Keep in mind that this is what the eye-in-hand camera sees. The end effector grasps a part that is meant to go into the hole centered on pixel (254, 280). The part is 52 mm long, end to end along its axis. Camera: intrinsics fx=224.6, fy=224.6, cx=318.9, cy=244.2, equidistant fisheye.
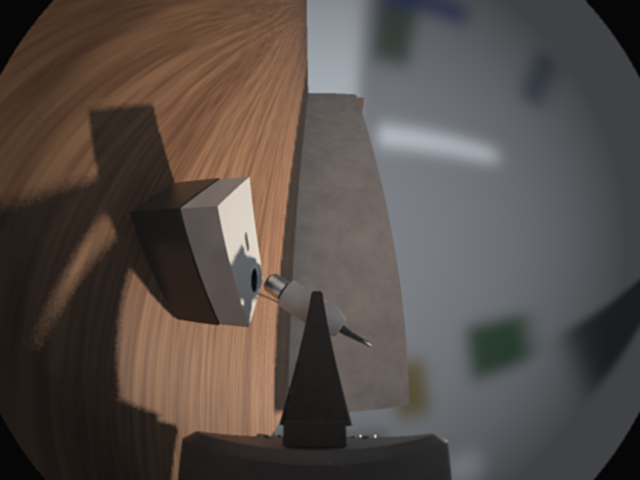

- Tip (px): (268, 280)
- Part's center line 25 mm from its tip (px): (301, 303)
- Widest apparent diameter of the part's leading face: 15 px
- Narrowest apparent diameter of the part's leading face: 5 px
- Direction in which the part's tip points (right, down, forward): [-0.84, -0.50, 0.21]
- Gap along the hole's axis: 4.0 mm
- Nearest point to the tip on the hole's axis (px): (261, 280)
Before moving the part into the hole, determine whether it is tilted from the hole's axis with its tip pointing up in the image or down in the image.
Up
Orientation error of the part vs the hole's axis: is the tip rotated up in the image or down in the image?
Up
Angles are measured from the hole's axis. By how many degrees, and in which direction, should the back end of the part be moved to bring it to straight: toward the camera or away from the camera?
9°, away from the camera
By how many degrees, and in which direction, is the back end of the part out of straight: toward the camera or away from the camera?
9°, toward the camera
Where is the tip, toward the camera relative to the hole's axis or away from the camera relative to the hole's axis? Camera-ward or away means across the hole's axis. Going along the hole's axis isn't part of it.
Away
